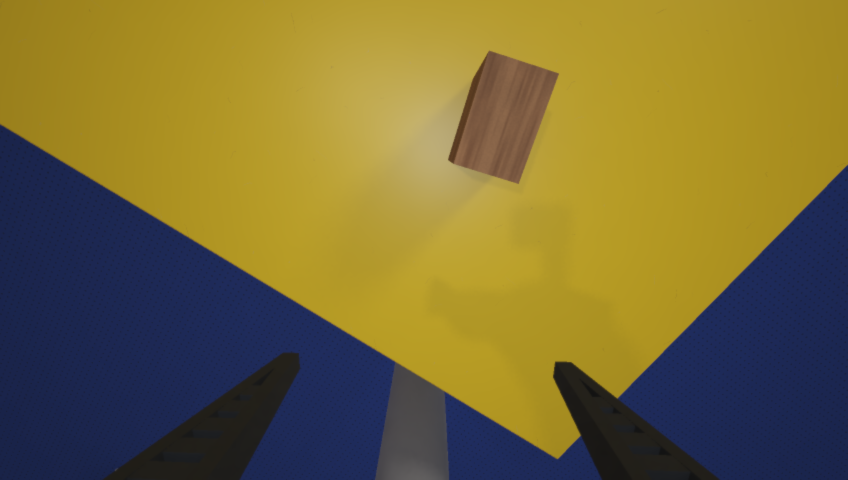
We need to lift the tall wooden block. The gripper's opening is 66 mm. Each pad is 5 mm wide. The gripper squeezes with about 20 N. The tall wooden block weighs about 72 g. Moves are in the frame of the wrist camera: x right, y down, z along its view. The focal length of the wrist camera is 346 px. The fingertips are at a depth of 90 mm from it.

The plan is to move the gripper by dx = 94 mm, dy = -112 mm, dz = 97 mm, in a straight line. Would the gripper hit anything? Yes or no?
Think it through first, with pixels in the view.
Path of the gripper's tip: (425, 365) to (597, 93)
Height above the table: 163 mm to 38 mm
After 138 mm, a finger hits the tall wooden block at (500, 128).
Answer: Yes

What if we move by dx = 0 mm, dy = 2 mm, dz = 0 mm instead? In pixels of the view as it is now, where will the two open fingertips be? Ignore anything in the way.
(299, 367) and (553, 376)

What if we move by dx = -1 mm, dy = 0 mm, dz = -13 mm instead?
(272, 381) and (571, 392)

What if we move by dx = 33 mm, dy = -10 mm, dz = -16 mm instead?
(427, 340) and (739, 350)

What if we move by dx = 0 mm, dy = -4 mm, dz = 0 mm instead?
(299, 344) and (553, 352)

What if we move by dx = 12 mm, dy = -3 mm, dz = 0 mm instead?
(345, 349) and (600, 358)

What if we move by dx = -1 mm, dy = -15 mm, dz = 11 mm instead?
(308, 297) and (535, 304)

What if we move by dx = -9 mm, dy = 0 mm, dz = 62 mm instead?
(329, 311) and (479, 316)

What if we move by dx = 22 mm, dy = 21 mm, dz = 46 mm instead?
(397, 373) and (567, 379)
